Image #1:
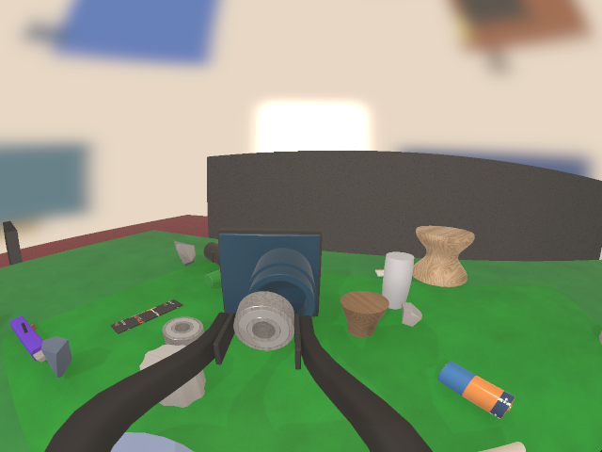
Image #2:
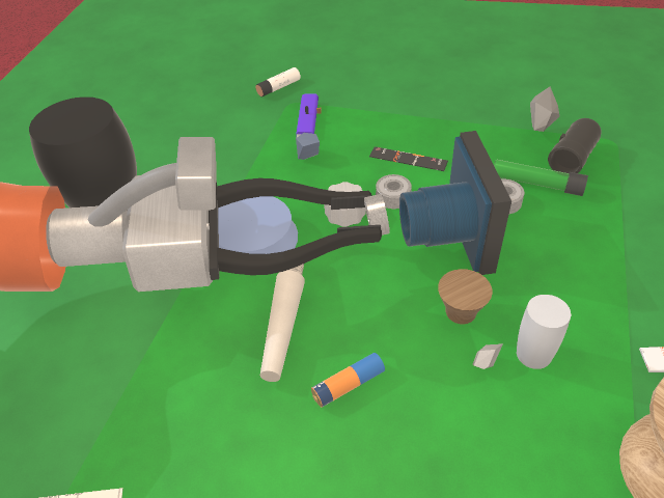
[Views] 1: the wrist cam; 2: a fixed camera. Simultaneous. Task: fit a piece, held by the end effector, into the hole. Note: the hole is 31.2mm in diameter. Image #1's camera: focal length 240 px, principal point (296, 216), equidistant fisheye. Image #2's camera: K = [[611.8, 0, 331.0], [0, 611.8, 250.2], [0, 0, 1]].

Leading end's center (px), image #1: (265, 314)
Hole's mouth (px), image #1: (280, 305)
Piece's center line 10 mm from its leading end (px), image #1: (264, 326)
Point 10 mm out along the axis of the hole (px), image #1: (279, 314)
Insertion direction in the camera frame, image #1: [-0.02, -0.14, 0.99]
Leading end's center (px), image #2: (385, 213)
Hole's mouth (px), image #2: (404, 219)
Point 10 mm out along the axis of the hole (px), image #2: (391, 221)
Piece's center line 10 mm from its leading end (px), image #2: (372, 216)
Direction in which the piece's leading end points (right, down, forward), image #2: [0.98, -0.21, -0.02]
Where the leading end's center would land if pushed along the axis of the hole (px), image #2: (402, 211)
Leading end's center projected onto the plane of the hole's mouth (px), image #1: (268, 302)
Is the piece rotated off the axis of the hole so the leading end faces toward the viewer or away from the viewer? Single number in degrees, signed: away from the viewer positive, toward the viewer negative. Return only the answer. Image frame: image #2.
-4
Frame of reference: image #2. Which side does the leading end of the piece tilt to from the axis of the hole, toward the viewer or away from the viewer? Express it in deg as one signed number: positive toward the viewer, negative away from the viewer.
+4
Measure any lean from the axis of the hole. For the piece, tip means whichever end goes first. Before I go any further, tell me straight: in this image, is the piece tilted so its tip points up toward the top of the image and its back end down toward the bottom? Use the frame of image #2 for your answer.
Yes
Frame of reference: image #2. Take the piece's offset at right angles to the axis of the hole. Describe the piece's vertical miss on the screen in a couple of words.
Too far up
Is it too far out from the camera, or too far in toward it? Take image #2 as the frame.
Too far out from the camera, 4 mm.
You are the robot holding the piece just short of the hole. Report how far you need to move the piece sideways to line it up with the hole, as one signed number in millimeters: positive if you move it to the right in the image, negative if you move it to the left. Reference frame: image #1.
+8 mm
